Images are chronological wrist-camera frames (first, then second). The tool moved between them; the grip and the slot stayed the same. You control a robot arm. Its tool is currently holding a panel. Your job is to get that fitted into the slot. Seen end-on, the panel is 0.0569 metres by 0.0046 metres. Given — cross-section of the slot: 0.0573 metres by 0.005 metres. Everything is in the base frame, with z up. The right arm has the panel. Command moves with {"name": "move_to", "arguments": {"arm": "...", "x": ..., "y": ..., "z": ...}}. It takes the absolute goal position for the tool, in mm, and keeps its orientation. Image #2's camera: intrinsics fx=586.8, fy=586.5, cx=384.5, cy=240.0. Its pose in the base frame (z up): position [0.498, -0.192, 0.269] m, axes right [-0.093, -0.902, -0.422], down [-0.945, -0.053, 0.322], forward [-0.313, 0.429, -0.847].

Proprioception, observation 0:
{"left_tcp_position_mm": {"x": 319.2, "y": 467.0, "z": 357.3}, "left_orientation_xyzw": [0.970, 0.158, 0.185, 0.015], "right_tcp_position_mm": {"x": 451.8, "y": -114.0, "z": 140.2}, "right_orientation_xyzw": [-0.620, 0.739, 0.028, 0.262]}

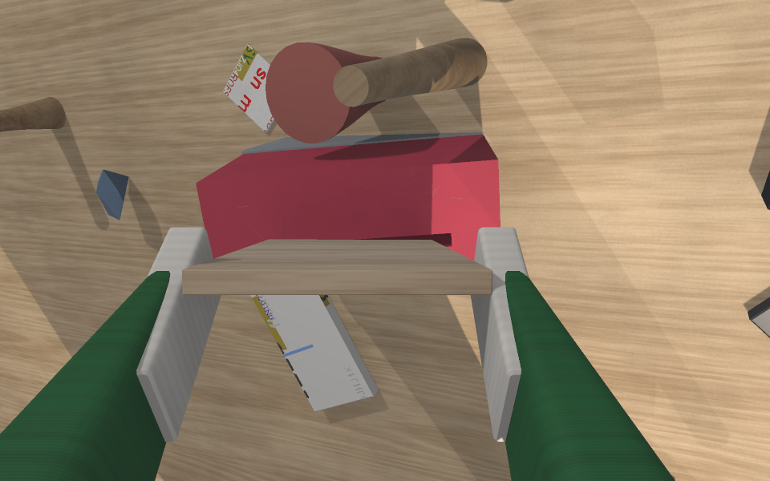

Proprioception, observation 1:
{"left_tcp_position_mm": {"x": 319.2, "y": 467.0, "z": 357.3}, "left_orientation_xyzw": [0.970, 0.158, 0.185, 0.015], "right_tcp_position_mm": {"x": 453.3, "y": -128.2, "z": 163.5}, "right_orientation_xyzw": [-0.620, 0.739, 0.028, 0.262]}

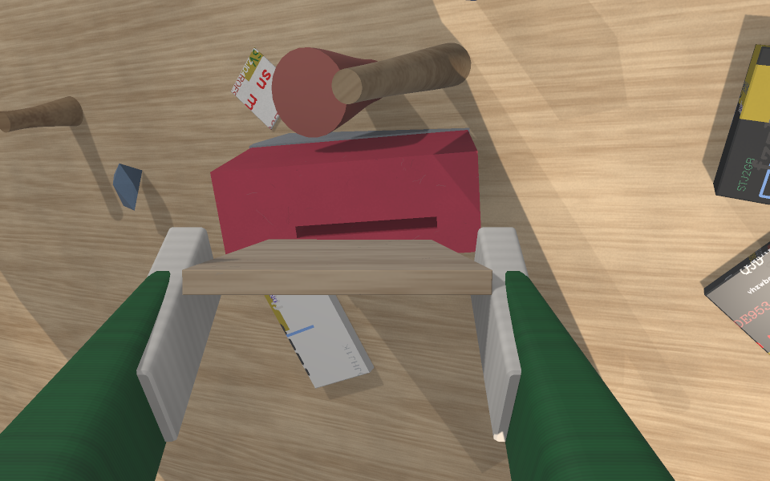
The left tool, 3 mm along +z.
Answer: {"name": "move_to", "arguments": {"arm": "left", "x": 319.2, "y": 467.0, "z": 360.3}}
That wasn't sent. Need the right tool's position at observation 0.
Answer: {"x": 451.8, "y": -114.0, "z": 140.2}
